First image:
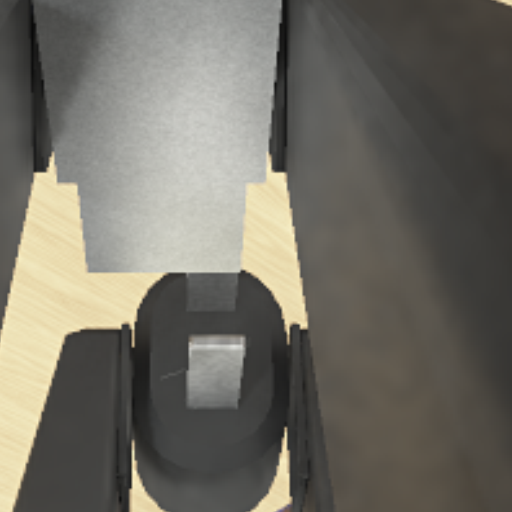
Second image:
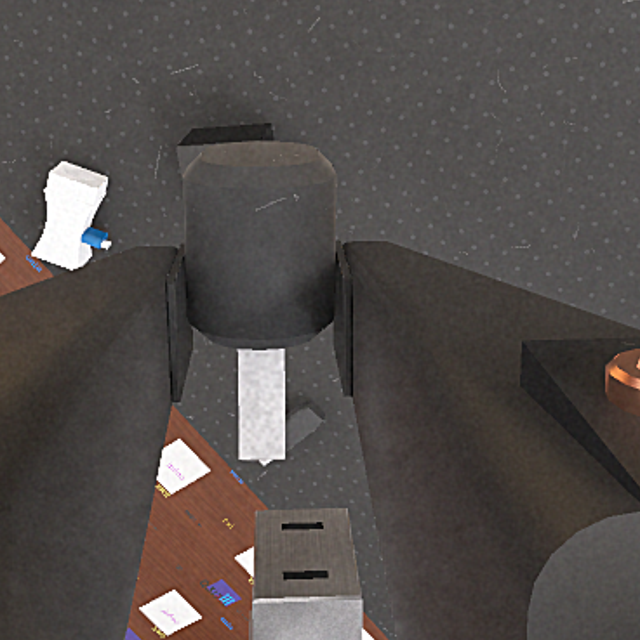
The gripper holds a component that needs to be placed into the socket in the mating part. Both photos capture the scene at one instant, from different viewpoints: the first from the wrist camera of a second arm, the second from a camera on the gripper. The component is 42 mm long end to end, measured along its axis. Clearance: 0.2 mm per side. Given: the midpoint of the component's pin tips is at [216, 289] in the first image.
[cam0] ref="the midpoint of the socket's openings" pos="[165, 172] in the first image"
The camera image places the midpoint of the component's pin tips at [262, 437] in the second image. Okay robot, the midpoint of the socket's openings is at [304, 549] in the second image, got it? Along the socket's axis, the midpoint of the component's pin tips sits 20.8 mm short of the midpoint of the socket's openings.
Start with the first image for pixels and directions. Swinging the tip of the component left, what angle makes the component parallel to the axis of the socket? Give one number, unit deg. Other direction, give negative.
1
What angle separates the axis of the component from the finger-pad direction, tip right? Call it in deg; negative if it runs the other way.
1
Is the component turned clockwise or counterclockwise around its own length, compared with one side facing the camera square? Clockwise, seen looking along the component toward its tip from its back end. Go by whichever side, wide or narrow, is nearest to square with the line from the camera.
clockwise
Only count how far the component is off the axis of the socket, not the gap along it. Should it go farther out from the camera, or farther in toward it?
Farther out from the camera, 3.2 mm.
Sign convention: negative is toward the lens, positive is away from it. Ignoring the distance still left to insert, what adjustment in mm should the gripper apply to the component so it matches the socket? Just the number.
3.2
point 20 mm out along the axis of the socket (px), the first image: [166, 259]
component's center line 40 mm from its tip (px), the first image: [206, 419]
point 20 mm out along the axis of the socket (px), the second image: [302, 431]
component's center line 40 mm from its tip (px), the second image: [260, 168]
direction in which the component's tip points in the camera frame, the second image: [0.00, 0.98, 0.21]
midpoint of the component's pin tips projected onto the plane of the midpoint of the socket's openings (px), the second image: [266, 563]
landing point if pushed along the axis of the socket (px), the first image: [219, 200]
